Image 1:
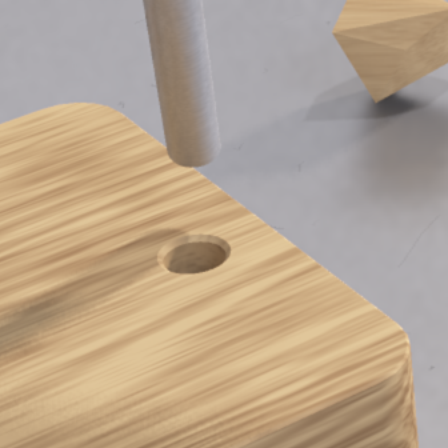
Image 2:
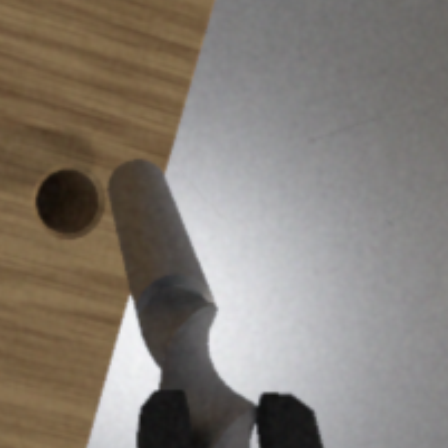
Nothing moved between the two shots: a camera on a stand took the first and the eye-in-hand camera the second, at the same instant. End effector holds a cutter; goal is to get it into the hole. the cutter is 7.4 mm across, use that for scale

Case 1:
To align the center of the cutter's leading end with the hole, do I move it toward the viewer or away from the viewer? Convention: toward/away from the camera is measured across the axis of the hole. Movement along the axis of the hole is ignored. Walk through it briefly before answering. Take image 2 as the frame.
Image 2: leading end at (136, 186), hole at (68, 201)
Image 1: leading end at (194, 151), hole at (194, 253)
Let g be the gap along the axis, d the offset away from image 2's camera, and s the offset downward in image 2
s ≈ -4.1 mm
In image 2 it looks 7.6 mm out along the axis: 0.26 g + 0.96 d + 0.05 s = 7.6
In image 1 it looks 14.0 mm out along the axis: 0.85 g + 0.24 d - 0.47 s = 14.0
Solving: g = 12.9 mm, d = 4.6 mm
=> Toward

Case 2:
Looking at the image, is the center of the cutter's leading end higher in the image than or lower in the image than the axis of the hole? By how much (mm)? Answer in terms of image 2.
Higher, 4.1 mm

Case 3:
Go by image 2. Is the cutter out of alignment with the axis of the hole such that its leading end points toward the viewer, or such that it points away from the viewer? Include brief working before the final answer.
Leading end at (136, 186)
50 mm back along its center line: (192, 365)
If it were straight, that would be at (326, 224)
The difference has a component of 81.3 px toward the viewer
At about 11.29 px/mm, that's 81.3 / 11.29 = 7.2 mm
Its tail end leans asin(7.2 / 50) = 8° that way, so its leading end points away from the viewer
=> Away

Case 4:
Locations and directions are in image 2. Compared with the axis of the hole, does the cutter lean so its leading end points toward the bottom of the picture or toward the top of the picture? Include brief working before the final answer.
Leading end at (136, 186)
50 mm back along its center line: (192, 365)
If it were straight, that would be at (326, 224)
The difference has a component of 169.5 px toward the bottom of the picture
At about 12.18 px/mm, that's 169.5 / 12.18 = 13.9 mm
Its tail end leans asin(13.9 / 50) = 16° that way, so its leading end points toward the top of the picture
=> Up
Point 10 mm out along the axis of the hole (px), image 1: (184, 192)
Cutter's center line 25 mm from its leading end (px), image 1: (175, 18)
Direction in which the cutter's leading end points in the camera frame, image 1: [0.00, 0.59, 0.81]
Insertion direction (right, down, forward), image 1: [0.06, 0.81, 0.59]
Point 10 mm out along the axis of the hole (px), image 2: (88, 207)
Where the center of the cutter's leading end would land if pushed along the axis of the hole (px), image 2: (107, 180)
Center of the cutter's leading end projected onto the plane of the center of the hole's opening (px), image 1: (206, 230)
